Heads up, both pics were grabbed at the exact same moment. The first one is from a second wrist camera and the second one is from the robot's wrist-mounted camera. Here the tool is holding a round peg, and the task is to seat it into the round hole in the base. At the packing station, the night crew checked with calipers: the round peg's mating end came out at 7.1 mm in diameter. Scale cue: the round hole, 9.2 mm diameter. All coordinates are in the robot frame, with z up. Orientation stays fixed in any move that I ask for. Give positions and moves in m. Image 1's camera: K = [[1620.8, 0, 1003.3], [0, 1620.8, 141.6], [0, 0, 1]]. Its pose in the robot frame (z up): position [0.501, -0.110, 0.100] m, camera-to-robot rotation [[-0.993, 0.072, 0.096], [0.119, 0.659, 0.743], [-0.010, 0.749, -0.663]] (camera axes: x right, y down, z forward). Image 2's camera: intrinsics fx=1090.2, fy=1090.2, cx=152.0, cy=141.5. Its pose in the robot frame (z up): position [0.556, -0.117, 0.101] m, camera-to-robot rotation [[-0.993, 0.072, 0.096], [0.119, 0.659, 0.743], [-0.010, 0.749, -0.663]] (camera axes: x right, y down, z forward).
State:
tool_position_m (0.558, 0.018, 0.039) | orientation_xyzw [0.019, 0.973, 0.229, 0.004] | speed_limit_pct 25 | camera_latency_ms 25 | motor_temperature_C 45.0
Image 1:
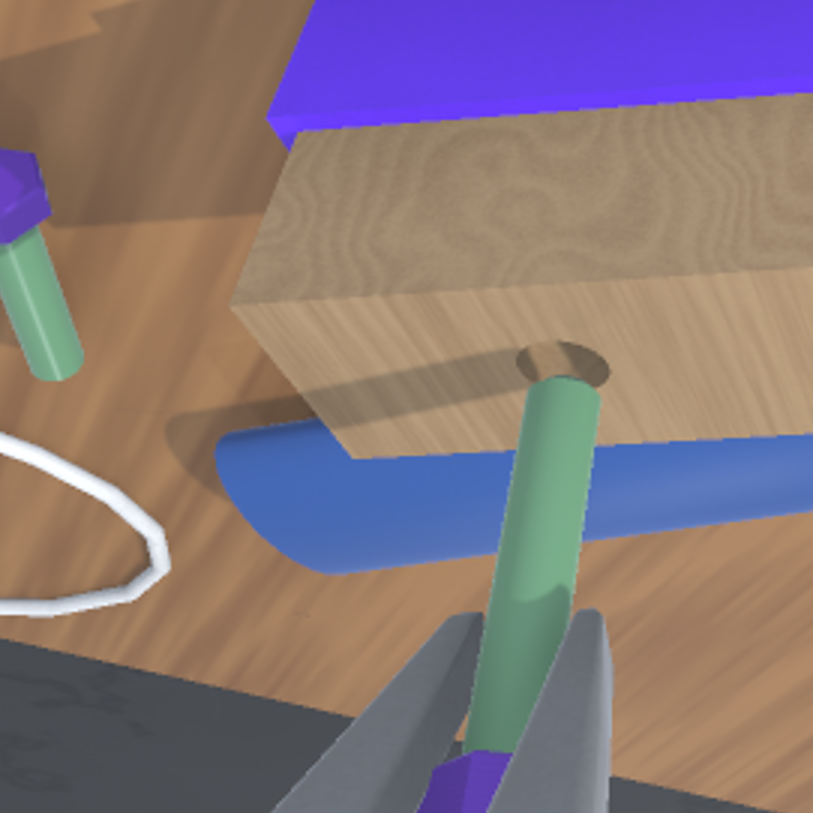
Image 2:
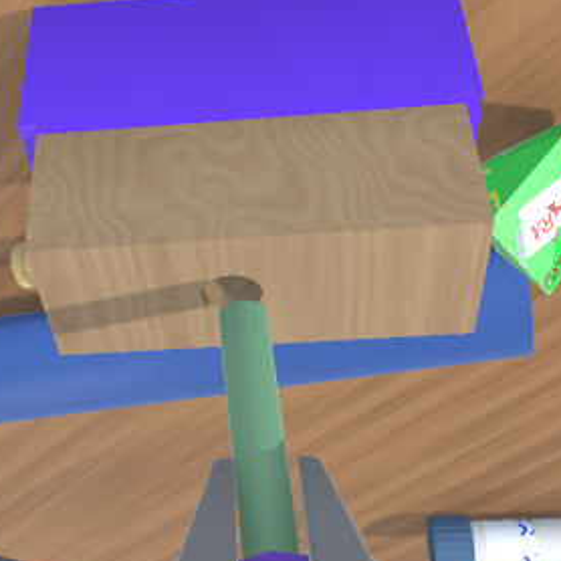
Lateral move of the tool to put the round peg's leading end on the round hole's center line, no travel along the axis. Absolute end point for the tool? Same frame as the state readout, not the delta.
(0.559, 0.020, 0.039)

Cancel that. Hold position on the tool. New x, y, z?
(0.558, 0.018, 0.039)
